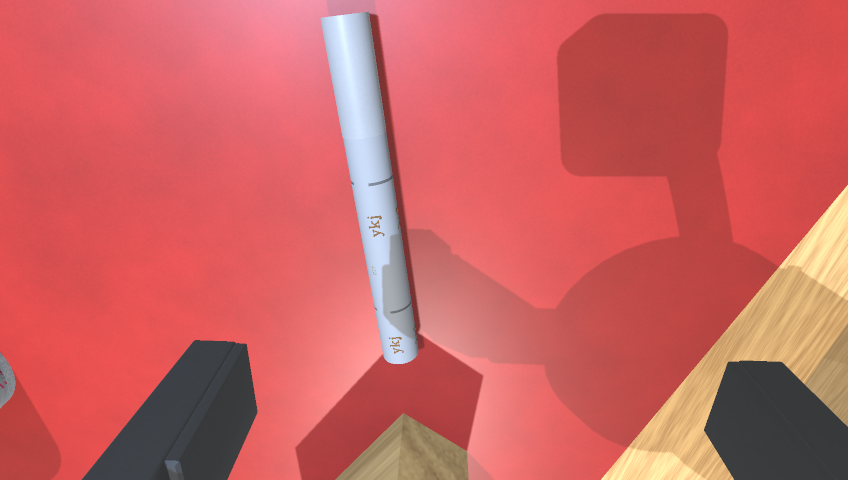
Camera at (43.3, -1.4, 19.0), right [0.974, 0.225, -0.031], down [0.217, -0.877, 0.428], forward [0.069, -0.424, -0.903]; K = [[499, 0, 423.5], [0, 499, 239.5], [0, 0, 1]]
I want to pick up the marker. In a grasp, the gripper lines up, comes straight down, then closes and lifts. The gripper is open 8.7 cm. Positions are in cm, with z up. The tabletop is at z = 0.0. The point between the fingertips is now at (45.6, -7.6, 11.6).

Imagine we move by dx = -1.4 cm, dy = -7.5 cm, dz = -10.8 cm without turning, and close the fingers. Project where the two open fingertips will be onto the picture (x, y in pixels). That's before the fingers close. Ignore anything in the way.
(291, 335) and (485, 342)

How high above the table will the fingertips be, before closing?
0.8 cm

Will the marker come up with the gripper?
Yes

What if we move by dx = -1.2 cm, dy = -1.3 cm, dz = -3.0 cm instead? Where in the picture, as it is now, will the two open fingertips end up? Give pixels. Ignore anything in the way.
(241, 326) and (586, 338)

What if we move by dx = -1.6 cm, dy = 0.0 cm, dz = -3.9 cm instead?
(242, 264) and (581, 276)

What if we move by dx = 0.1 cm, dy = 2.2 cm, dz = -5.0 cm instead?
(328, 186) and (662, 197)

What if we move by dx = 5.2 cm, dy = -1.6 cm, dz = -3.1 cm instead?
(483, 381) and (812, 393)

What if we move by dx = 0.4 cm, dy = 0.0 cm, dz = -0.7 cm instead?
(286, 359) and (717, 375)

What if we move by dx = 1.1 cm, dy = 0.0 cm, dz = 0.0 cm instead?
(308, 389) and (766, 406)

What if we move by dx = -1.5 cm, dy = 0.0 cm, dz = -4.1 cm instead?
(250, 261) and (582, 272)
